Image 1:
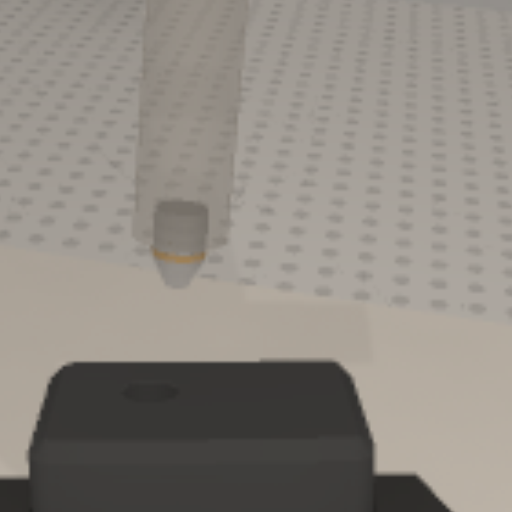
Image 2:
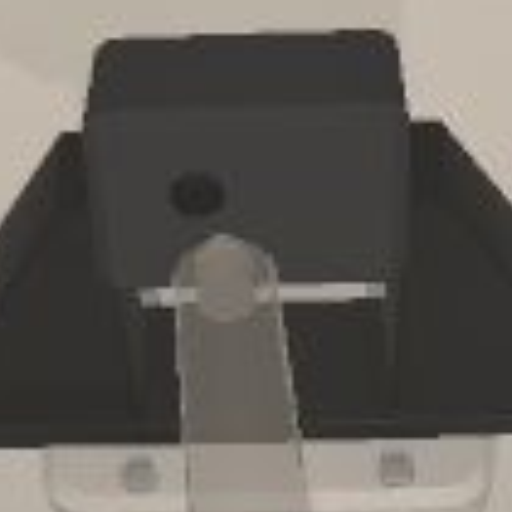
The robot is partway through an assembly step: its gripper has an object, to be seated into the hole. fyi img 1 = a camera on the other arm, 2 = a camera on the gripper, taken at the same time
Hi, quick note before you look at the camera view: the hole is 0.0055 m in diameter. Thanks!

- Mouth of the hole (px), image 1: [150, 391]
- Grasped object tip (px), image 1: [176, 284]
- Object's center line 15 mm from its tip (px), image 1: [187, 137]
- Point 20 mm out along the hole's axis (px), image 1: [145, 197]
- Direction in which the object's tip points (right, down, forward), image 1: [-0.07, 0.95, 0.31]
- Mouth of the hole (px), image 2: [196, 196]
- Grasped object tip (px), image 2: [221, 243]
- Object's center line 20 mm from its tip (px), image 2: [236, 395]
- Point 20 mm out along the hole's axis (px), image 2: [189, 327]
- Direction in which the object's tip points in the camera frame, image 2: [-0.08, -0.63, 0.78]
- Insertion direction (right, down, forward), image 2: [0.01, -0.60, 0.80]
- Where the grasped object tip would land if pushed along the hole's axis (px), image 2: [223, 178]
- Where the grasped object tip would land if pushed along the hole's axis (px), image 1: [178, 382]
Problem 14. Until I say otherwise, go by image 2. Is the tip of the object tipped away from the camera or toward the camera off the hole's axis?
Toward
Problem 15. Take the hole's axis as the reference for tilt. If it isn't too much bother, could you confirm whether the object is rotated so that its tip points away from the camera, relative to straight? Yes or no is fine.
No
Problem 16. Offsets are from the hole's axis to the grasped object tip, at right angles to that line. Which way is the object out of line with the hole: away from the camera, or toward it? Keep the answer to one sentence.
It is out of line toward the camera.
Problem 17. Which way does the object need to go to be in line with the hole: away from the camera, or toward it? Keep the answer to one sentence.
It needs to go away from the camera.
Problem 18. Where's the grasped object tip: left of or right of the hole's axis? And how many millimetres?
3 mm right
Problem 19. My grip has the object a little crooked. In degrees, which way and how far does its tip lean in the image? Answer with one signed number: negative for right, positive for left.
5.0°
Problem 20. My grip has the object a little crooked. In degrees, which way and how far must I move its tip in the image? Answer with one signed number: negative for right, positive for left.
-5.0°
